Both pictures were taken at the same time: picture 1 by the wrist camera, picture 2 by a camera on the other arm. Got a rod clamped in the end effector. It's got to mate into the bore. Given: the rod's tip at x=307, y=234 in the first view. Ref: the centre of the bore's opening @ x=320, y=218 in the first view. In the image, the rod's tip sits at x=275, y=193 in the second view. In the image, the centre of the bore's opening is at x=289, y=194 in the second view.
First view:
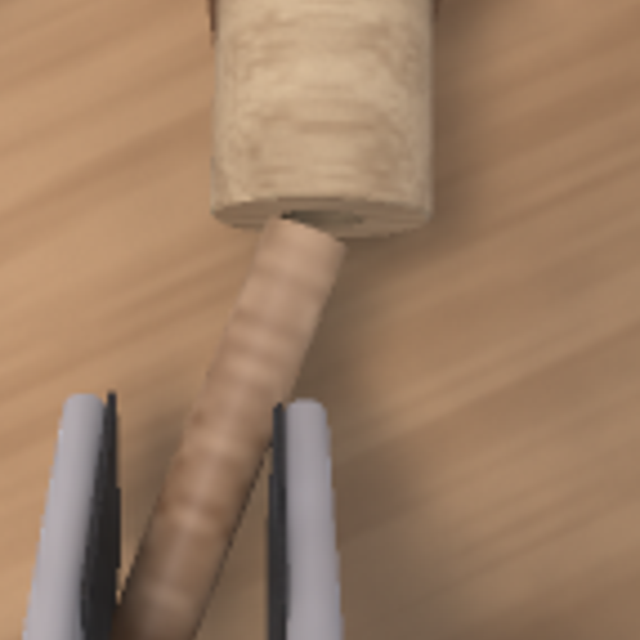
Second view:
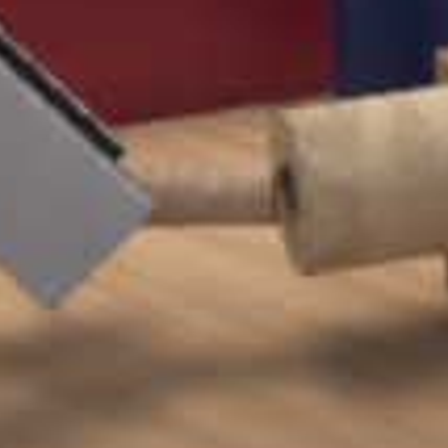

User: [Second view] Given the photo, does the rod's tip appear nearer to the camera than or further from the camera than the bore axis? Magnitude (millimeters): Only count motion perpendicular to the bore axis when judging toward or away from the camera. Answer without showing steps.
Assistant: 1 mm further

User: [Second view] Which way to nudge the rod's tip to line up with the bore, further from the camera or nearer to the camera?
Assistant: Nearer

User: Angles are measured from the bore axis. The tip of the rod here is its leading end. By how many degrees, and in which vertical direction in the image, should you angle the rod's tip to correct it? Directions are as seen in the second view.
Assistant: 8° up

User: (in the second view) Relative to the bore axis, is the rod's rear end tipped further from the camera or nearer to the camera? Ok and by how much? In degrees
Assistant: 18° further

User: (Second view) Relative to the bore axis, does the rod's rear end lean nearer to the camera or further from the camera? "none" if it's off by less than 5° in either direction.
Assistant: Further

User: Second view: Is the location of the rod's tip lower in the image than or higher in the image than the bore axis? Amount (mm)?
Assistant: 0 mm
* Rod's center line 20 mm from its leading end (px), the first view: x=235, y=415
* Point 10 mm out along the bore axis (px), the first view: x=318, y=314
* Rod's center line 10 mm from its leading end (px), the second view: x=203, y=195
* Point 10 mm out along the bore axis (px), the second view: x=218, y=205
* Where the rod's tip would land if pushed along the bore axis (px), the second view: x=287, y=191
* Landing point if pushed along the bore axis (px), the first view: x=307, y=218
